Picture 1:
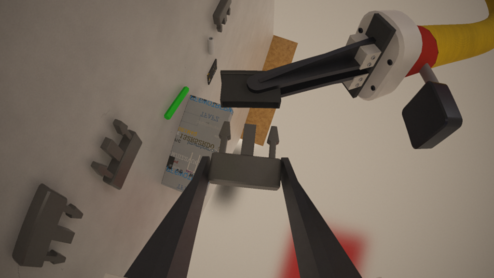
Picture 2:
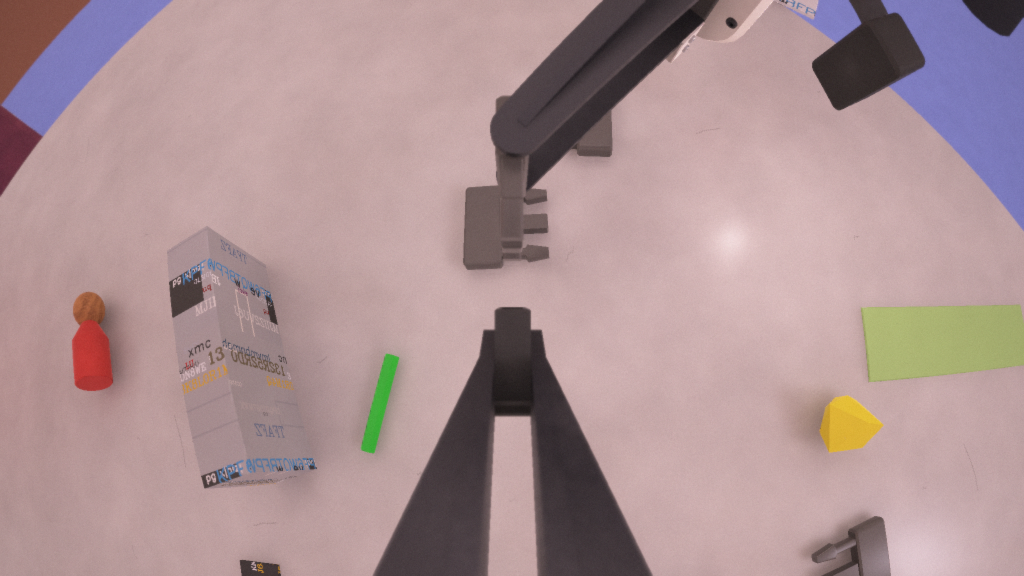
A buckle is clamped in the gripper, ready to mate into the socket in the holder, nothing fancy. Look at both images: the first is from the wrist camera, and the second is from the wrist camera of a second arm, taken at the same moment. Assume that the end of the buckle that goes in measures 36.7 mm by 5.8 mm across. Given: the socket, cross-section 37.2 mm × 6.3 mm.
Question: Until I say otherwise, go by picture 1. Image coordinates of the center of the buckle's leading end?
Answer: (250, 125)
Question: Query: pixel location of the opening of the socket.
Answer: (250, 104)
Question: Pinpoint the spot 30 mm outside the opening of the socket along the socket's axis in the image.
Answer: (250, 146)
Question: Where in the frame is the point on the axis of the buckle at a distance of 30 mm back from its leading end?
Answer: (245, 171)
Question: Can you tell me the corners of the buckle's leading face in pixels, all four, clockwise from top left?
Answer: (223, 121), (277, 126), (276, 130), (224, 125)
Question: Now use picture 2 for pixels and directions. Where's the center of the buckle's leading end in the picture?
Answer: (512, 250)
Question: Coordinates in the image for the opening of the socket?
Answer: (512, 307)
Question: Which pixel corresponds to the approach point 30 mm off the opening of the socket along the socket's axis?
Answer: (512, 202)
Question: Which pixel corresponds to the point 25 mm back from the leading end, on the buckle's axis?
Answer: (512, 167)
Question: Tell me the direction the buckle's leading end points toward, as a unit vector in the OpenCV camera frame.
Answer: [0.00, 0.99, -0.12]
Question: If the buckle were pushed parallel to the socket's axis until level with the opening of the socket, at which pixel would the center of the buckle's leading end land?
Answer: (512, 307)
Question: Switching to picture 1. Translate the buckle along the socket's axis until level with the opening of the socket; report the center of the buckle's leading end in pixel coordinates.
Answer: (250, 104)
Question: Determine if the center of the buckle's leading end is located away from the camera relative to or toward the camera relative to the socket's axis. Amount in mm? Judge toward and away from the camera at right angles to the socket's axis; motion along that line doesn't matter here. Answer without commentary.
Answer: 0 mm
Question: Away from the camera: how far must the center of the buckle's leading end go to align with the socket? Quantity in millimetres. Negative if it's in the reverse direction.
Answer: 0
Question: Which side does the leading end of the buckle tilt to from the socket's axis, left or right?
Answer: right
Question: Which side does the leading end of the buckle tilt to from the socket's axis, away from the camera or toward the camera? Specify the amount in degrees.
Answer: 0°
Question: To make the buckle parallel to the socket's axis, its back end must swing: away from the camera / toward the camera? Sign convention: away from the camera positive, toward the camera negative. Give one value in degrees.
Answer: 0
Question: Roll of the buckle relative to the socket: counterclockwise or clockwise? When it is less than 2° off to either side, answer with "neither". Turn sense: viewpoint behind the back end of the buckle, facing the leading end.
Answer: neither
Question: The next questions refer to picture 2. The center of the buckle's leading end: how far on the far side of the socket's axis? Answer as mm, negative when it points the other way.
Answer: 0
